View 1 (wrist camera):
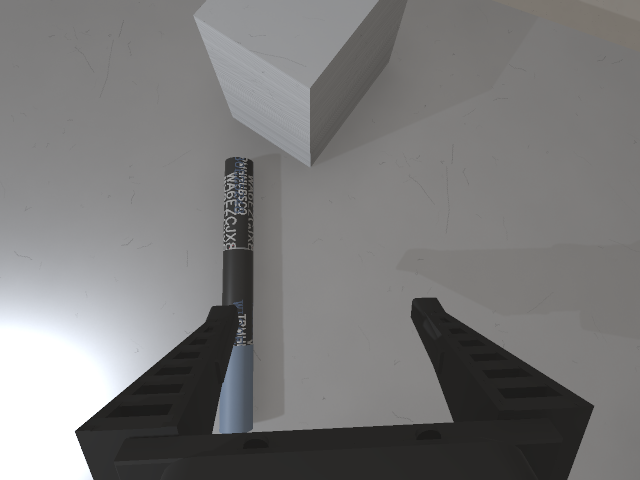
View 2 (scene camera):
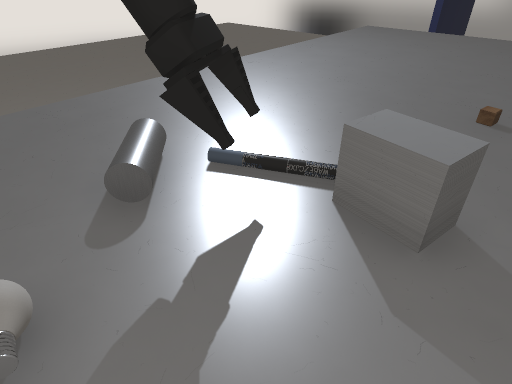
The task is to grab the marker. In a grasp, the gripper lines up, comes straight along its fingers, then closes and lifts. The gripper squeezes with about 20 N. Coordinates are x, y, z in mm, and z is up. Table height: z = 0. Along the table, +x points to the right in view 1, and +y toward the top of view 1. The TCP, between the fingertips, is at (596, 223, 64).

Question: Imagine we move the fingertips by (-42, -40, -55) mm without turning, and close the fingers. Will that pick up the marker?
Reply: Yes

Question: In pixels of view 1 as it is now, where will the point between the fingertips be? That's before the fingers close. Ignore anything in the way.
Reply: (235, 396)

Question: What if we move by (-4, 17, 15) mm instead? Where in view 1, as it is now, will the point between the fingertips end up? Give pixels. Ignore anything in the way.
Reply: (315, 260)

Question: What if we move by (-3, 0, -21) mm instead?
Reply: (315, 312)
